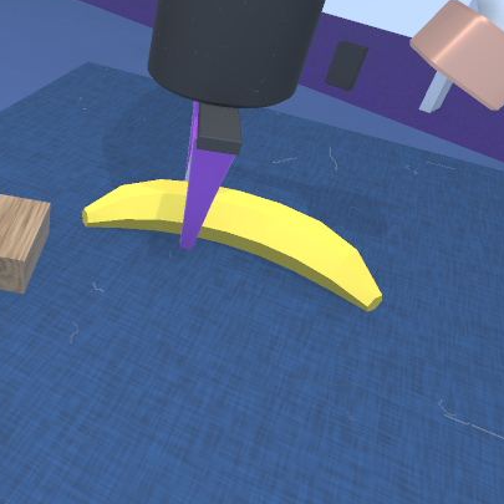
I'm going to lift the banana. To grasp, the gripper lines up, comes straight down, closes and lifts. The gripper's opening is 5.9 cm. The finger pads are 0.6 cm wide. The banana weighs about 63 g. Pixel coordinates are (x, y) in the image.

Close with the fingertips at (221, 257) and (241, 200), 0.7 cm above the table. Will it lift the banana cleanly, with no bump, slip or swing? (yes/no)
yes
